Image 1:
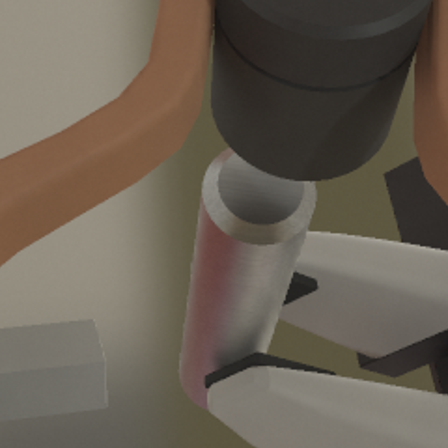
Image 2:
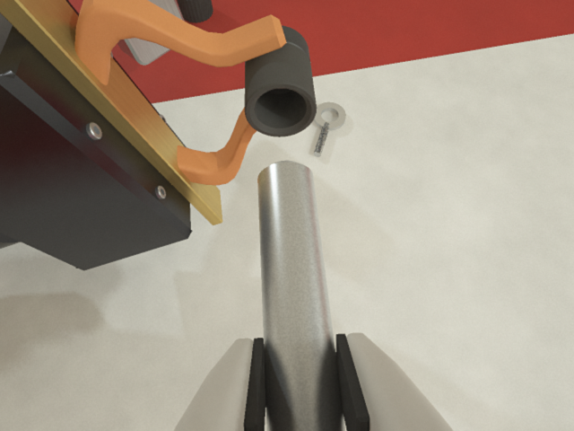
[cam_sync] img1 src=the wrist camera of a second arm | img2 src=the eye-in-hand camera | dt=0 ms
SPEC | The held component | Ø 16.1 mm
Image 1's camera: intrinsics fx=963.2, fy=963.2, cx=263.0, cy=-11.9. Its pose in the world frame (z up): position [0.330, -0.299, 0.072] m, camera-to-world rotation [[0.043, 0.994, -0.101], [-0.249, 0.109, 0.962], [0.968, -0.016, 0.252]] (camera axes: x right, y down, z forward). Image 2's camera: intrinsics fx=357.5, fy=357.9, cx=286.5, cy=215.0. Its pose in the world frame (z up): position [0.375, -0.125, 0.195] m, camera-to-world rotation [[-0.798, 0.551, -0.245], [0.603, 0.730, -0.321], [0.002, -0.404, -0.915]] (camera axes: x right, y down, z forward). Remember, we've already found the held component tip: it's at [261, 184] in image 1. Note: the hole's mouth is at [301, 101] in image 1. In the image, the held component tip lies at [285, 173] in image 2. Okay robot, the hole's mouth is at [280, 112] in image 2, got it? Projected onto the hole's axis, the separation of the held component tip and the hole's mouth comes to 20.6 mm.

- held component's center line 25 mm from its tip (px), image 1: [244, 259]
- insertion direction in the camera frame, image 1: [0.07, -0.64, -0.77]
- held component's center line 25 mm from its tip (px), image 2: [291, 253]
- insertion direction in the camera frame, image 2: [-0.06, -0.86, 0.51]
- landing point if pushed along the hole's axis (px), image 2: [281, 121]
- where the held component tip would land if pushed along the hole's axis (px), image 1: [272, 103]
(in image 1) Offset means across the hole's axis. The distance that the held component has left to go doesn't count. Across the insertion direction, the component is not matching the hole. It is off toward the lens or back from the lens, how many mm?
Toward the lens, 1.0 mm.
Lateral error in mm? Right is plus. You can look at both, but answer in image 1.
-3.5 mm
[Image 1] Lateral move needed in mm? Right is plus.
3.5 mm
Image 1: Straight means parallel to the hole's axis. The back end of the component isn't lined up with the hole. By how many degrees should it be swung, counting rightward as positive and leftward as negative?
+2°
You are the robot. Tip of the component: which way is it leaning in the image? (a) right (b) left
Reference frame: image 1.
a
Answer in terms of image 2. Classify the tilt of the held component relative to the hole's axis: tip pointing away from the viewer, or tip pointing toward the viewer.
toward
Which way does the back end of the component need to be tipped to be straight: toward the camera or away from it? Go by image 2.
The back end needs to be tipped toward the camera.
